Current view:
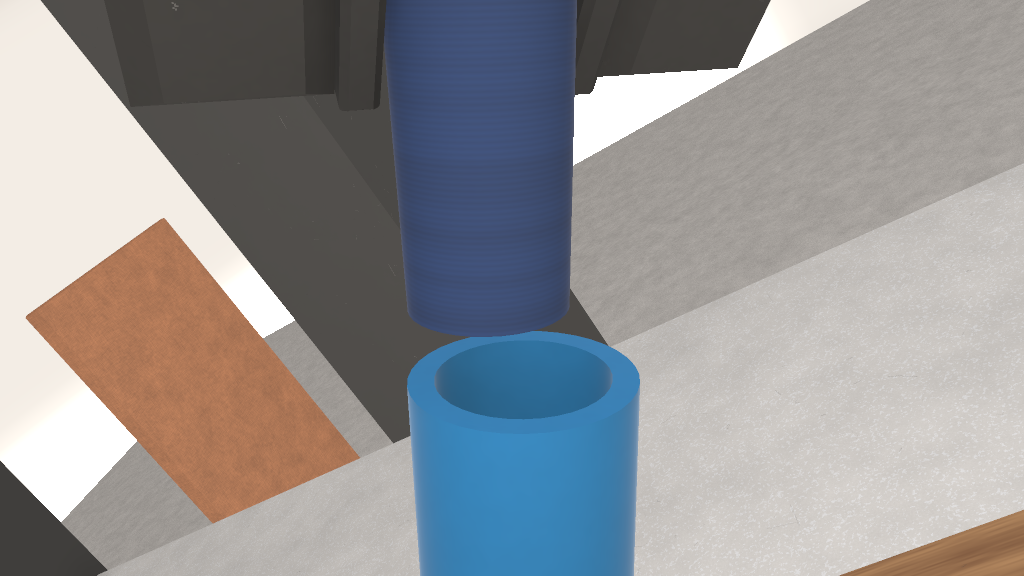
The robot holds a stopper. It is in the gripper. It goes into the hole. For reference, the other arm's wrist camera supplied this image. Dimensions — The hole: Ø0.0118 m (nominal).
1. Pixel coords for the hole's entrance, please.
x=523, y=376

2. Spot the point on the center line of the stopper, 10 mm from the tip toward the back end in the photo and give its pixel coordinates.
x=483, y=151

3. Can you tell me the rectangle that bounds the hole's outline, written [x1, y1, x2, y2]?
[434, 340, 612, 418]

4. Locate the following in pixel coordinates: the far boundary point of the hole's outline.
x=520, y=340

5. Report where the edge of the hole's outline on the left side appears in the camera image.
x=434, y=378

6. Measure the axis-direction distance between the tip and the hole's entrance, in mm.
5.0

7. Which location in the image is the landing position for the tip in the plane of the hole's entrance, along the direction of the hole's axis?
x=490, y=374

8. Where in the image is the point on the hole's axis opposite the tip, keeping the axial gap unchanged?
x=521, y=306

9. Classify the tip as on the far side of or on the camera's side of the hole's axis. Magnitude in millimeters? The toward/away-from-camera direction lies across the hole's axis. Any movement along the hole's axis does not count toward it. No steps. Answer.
0.3 mm to the far side
